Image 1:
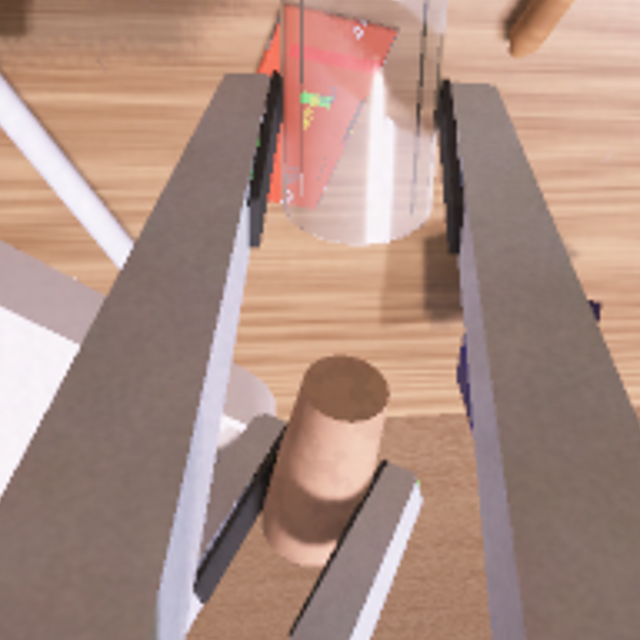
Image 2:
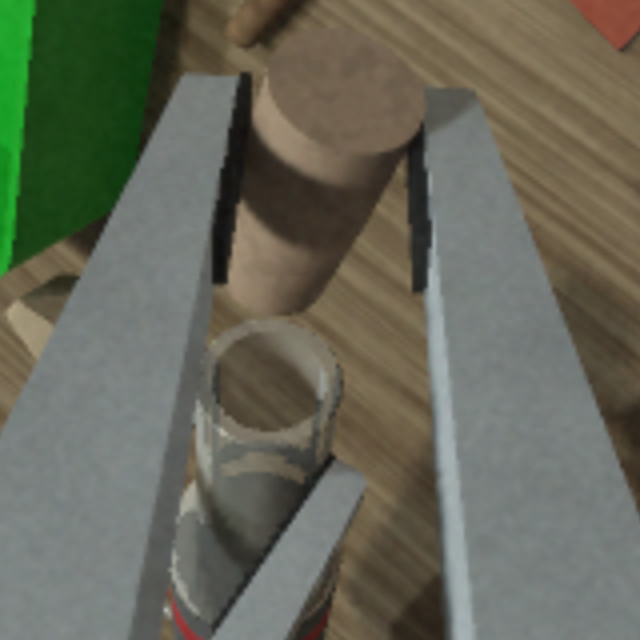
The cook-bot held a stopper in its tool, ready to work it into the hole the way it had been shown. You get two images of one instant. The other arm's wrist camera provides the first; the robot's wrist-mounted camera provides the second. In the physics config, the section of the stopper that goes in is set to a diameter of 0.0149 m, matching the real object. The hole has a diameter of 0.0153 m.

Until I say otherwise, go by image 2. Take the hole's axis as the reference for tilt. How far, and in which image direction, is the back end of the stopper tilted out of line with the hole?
10.6° to the right
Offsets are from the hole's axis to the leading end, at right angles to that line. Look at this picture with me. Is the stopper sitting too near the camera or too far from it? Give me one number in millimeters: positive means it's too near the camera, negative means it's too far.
+2 mm
